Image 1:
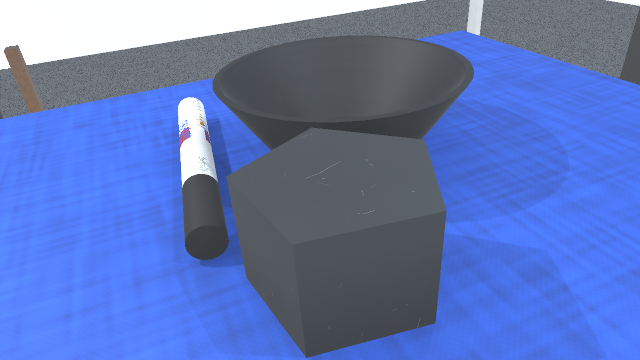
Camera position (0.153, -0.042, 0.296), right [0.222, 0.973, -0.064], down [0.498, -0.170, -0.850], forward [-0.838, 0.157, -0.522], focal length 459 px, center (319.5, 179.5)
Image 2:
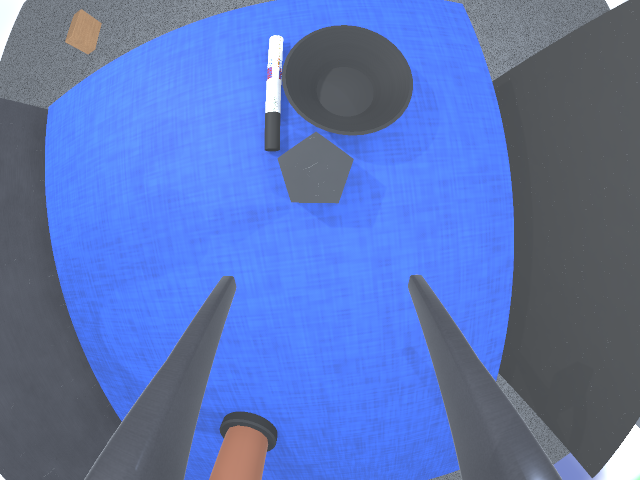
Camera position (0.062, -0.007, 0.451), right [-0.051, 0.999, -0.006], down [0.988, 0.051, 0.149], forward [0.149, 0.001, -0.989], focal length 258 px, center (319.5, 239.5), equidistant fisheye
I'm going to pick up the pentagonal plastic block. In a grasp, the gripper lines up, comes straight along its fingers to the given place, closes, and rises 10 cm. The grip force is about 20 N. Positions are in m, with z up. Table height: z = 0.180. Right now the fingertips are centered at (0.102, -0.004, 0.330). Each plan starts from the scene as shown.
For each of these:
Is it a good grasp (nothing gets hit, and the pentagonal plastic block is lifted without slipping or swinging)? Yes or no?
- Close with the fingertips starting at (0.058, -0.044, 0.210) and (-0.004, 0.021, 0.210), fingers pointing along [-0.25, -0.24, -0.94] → No
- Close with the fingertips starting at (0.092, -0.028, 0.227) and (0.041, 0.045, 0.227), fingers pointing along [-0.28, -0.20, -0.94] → No
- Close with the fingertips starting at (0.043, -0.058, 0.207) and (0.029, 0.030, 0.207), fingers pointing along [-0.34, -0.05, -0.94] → Yes
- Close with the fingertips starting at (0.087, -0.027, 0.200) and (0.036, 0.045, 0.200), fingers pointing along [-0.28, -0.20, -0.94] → No
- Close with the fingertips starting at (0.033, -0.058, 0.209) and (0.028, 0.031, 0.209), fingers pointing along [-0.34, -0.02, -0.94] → Yes
